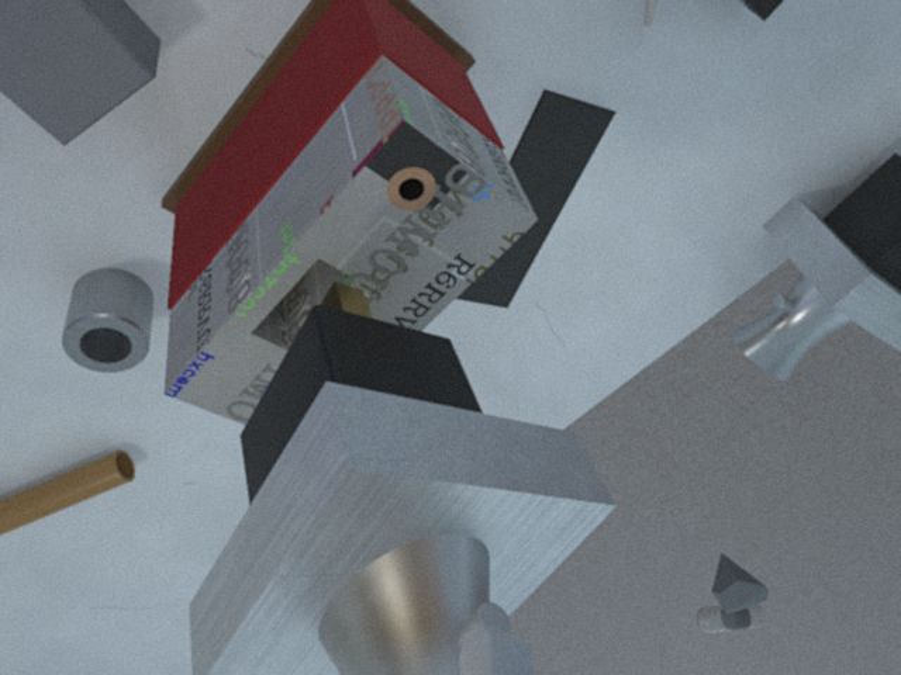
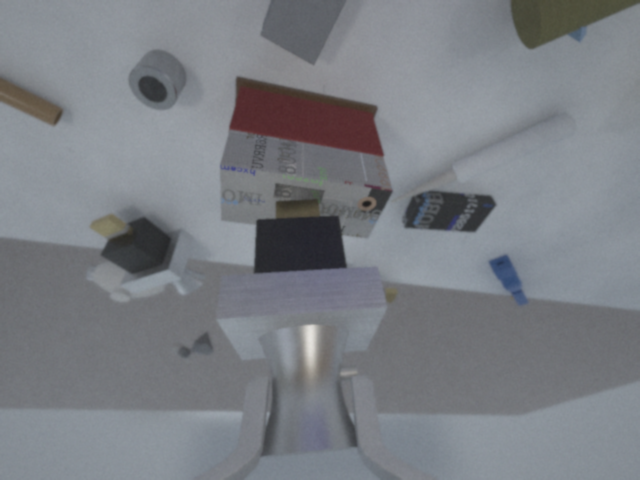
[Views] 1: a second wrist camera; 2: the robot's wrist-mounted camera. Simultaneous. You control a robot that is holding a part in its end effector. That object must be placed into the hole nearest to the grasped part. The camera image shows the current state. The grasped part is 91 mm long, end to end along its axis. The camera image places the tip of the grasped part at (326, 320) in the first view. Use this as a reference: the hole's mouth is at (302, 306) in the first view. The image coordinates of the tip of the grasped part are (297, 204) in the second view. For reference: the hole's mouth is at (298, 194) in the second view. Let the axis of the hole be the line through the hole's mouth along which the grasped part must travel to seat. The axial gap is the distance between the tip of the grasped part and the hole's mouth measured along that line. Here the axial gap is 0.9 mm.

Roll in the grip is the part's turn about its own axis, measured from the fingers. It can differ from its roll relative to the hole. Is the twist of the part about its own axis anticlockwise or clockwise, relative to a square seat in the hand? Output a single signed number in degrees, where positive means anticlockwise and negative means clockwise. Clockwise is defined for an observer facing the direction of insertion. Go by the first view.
0
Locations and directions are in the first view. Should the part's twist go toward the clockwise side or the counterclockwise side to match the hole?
clockwise
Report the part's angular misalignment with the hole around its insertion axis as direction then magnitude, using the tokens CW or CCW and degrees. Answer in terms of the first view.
CCW 12
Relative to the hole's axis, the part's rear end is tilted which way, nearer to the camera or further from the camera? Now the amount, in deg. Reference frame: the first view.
0°
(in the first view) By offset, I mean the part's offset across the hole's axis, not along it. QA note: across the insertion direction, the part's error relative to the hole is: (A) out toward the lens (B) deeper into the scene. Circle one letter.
B
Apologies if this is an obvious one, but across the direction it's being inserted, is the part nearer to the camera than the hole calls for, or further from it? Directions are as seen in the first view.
further
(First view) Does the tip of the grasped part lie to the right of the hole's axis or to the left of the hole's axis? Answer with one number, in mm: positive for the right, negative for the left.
4
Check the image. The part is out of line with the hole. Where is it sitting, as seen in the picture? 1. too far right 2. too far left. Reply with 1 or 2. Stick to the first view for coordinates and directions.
1
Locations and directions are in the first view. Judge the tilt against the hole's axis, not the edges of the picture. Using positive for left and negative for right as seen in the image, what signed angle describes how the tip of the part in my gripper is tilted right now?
5°
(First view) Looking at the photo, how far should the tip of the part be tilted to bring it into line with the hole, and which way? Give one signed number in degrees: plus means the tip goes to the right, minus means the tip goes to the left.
5°
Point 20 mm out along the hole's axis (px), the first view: (311, 383)
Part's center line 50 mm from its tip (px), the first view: (388, 542)
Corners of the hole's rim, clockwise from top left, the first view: (318, 258), (356, 279), (287, 350), (250, 333)
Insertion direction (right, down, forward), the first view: [-0.21, -0.67, 0.71]
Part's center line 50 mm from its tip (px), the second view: (302, 310)
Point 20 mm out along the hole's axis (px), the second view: (298, 228)
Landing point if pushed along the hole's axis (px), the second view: (297, 202)
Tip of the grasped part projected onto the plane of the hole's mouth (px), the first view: (326, 317)
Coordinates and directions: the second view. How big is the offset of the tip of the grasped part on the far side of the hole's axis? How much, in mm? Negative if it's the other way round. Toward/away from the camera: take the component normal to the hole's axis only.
5
